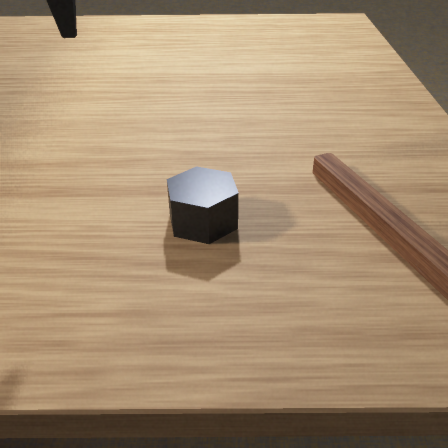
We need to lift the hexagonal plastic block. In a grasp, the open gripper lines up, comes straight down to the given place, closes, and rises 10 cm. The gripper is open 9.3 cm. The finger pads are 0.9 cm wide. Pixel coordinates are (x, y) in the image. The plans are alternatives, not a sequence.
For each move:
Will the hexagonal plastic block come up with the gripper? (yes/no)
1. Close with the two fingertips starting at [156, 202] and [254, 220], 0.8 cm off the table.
yes
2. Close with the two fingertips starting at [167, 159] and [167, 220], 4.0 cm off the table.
no
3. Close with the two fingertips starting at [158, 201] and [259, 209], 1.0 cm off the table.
yes
